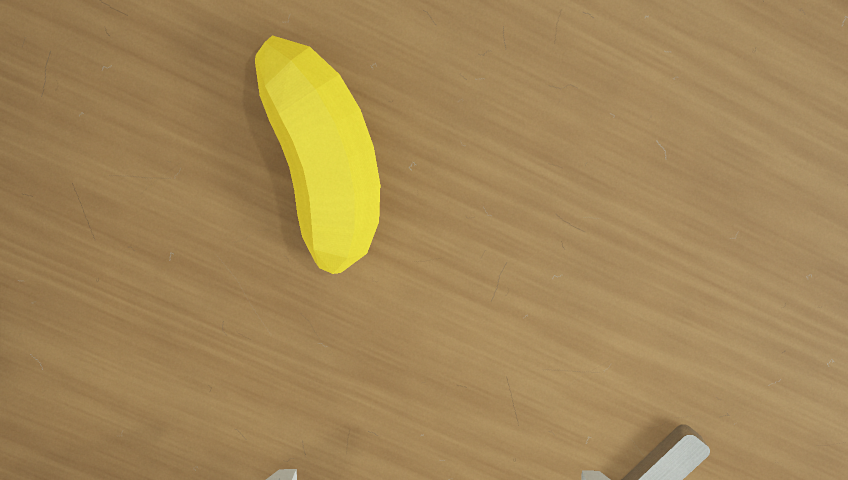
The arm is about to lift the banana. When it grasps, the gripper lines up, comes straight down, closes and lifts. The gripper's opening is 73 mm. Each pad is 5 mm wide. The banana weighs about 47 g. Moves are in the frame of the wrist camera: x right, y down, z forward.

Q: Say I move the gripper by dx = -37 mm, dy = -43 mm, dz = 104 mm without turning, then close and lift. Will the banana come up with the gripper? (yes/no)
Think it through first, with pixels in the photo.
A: Open fingertips: (249, 286) and (432, 286)
Their height above the table: 13 mm
Way in: clear.
Between the pads: nothing. They close 5 mm to the side of it.
Answer: no

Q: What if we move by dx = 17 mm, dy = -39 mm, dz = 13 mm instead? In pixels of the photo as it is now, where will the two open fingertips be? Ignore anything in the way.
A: (367, 321) and (634, 321)

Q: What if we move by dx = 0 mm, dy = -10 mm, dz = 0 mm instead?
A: (296, 437) and (581, 438)

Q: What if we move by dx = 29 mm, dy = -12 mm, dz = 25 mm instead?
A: (410, 408) and (662, 409)

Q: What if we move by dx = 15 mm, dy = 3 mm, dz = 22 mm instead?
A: (361, 463) and (617, 464)
